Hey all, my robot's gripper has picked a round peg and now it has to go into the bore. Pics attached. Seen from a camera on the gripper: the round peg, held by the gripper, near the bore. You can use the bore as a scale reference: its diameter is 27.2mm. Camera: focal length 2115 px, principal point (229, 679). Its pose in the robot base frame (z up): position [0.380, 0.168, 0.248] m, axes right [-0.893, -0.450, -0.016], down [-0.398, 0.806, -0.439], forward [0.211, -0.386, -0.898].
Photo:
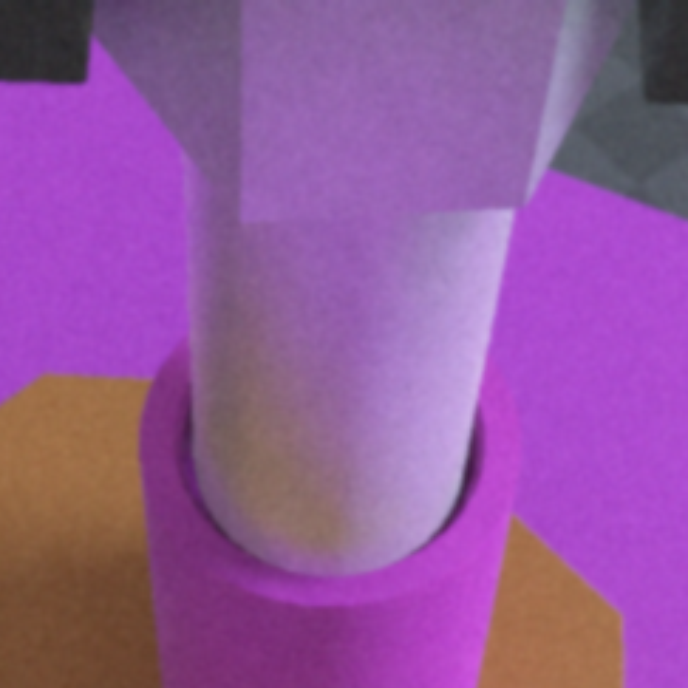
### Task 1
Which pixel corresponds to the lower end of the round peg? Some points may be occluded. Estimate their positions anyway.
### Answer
(328, 456)

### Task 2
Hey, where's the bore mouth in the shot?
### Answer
(329, 437)

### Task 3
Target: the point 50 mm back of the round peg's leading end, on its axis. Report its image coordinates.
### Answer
(356, 94)

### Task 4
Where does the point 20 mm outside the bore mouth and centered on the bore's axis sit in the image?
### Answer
(335, 306)

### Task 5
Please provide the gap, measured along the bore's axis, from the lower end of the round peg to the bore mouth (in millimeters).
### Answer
2 mm

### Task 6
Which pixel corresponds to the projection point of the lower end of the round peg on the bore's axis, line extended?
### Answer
(329, 427)

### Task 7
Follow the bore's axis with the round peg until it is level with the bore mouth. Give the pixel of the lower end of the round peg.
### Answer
(328, 465)

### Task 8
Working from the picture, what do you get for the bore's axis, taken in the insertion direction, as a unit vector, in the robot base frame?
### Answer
[0.00, 0.00, -1.00]

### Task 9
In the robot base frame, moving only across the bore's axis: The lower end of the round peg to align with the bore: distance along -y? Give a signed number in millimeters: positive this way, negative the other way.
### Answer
+3

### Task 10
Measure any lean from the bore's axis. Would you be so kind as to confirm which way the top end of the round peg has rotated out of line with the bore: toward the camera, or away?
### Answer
Toward

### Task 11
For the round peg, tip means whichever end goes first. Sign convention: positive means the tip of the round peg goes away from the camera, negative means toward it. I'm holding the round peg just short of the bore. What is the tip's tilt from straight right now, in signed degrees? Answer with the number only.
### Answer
2

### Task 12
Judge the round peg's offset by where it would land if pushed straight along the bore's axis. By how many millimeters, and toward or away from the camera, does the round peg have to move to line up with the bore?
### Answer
3 mm away from the camera.

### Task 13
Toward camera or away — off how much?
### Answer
3 mm toward the camera.

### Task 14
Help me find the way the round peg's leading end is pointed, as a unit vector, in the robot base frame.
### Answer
[0.03, -0.03, -1.00]

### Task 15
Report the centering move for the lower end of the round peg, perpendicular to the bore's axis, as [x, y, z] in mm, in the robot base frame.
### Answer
[1.2, -2.8, 0.0]

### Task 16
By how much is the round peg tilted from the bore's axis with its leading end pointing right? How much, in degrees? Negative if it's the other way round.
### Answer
-1

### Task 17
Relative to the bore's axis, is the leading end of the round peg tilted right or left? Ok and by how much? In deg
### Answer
Left, 1 deg
